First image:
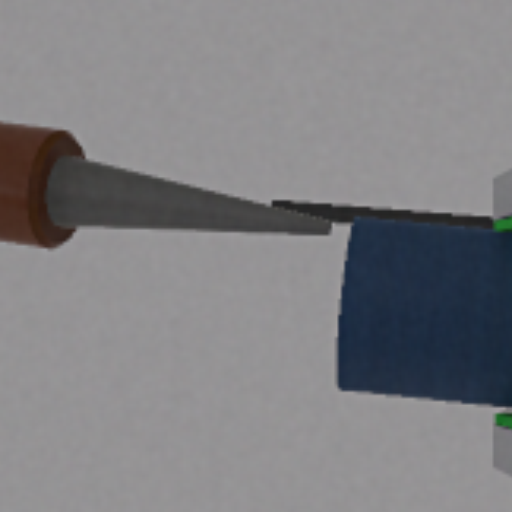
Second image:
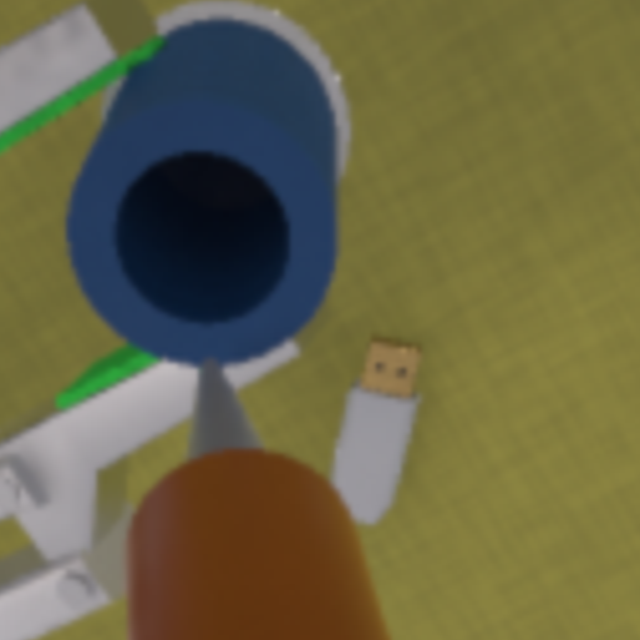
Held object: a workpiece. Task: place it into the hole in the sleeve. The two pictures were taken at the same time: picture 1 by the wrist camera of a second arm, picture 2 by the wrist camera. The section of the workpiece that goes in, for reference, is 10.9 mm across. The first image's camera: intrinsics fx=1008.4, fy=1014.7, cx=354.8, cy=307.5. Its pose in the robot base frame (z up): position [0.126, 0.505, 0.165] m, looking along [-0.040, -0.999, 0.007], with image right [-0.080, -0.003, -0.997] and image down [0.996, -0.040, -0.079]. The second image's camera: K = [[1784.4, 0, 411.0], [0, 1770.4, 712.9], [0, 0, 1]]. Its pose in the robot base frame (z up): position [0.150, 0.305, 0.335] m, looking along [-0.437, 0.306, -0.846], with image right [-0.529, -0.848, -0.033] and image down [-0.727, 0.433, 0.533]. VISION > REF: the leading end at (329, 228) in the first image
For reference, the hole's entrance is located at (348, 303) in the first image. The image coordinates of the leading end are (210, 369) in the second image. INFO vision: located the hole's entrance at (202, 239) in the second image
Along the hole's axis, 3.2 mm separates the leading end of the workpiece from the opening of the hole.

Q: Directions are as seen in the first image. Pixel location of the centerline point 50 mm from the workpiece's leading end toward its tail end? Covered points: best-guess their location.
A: (14, 183)
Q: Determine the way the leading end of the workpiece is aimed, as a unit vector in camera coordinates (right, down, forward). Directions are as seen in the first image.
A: [0.97, 0.15, -0.18]
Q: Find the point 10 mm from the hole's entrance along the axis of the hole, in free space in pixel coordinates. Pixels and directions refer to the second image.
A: (196, 271)
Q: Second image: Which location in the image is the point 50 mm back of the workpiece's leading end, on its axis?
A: (250, 599)
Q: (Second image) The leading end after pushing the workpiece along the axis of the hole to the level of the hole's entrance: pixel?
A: (212, 358)
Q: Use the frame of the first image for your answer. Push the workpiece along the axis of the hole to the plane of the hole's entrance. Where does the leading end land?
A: (351, 230)
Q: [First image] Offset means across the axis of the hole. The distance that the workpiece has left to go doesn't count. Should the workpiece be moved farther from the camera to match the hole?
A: Yes
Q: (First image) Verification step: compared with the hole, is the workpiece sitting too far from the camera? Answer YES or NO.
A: NO
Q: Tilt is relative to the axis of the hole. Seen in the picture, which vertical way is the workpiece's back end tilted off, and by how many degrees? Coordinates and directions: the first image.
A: Up, 3°
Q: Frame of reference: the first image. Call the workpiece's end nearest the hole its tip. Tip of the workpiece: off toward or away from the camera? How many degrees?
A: Toward, 6°
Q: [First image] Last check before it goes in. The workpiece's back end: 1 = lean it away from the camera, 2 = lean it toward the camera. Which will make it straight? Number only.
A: 2
